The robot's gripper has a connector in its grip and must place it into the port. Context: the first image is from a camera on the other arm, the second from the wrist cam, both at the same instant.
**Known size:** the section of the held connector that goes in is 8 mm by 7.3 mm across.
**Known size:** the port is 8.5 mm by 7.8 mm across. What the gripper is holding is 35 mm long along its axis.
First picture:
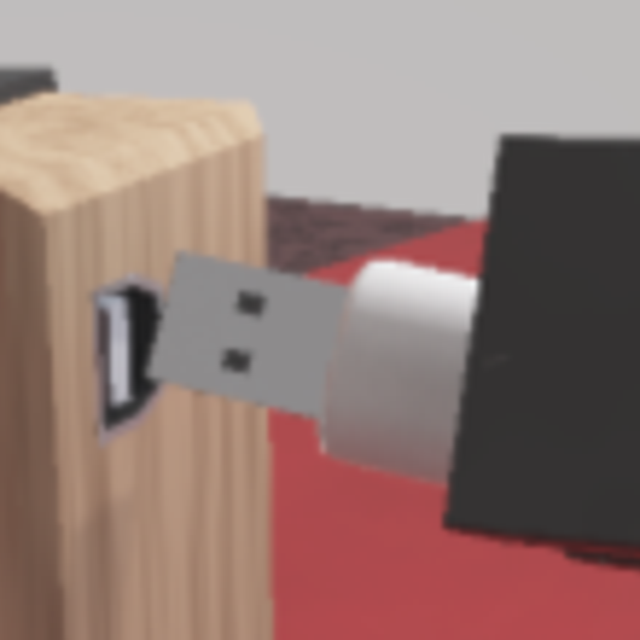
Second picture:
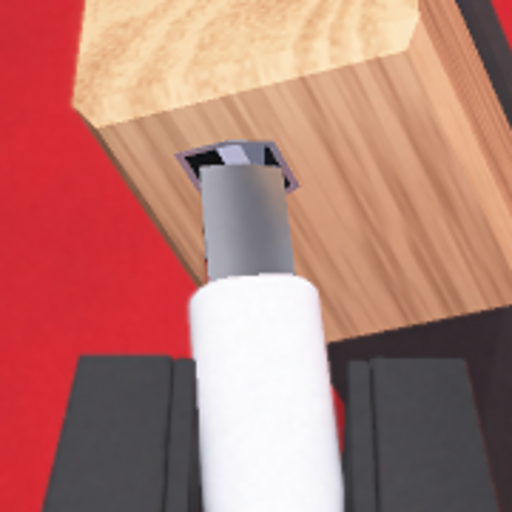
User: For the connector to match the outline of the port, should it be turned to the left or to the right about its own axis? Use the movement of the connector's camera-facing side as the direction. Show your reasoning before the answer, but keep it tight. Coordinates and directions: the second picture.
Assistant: Across its tip, its midline runs from x=200, y=189 to x=281, y=183
Matched to the port, that would run from x=203, y=197 to x=279, y=175
So it's rolled about 21° to the right
Answer: left

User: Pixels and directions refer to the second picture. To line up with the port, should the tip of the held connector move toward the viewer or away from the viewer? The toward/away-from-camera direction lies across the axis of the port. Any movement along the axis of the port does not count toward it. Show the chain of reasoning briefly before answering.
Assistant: The second picture: tip at x=241, y=186, port at x=240, y=175
The first picture: tip at x=180, y=321, port at x=130, y=353
Let g be the gap along the axis, d the offset away from the second picture's camera, and s the offset to the right in the second picture
s ≈ 0.1 mm
In the second picture it looks 1.0 mm out along the axis: 0.78 g + 0.63 d = 1.0
In the first picture it looks -2.3 mm across the axis (down is positive): 0.99 d + 0.12 s = -2.3
Solving: g = 3.2 mm, d = -2.3 mm
Answer: away

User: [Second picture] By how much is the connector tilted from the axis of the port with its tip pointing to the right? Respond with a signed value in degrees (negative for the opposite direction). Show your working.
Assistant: Tip at x=241, y=186
20 mm back along its center line: x=262, y=399
If it were straight, that would be at x=236, y=386
The difference has a component of 26.8 px to the right
At about 12.44 px/mm, that's 26.8 / 12.44 = 2.2 mm
Its back end leans asin(2.2 / 20) = 6° that way, so its tip points to the left
Answer: -6

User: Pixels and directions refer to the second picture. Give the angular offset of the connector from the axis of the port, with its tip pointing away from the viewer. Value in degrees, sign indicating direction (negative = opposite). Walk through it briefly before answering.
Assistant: Tip at x=241, y=186
20 mm back along its center line: x=262, y=399
If it were straight, that would be at x=236, y=386
The difference has a component of 15.7 px away from the viewer
At about 6.9 px/mm, that's 15.7 / 6.9 = 2.3 mm
Its back end leans asin(2.3 / 20) = 7° that way, so its tip points toward the viewer
Answer: -7
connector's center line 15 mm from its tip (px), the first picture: x=403, y=372
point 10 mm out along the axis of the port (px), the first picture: x=272, y=366
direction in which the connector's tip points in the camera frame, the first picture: [-0.89, -0.27, 0.36]
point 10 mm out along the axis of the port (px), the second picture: x=238, y=266
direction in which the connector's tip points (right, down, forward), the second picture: [-0.09, -0.72, 0.69]
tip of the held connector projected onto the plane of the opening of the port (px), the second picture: x=241, y=158
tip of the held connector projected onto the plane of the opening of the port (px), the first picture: x=136, y=317

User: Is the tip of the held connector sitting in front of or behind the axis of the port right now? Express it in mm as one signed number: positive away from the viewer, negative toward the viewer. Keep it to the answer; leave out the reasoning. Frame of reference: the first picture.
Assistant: 0.4
